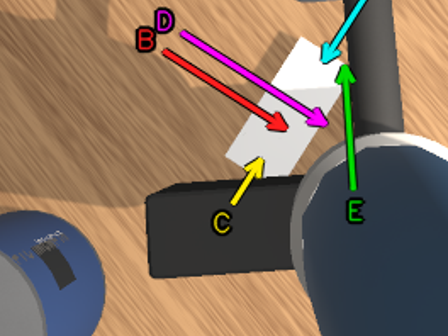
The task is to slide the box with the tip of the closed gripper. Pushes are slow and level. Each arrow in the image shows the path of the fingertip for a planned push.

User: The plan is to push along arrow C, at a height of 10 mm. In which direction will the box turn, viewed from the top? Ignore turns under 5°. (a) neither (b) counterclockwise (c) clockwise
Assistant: a
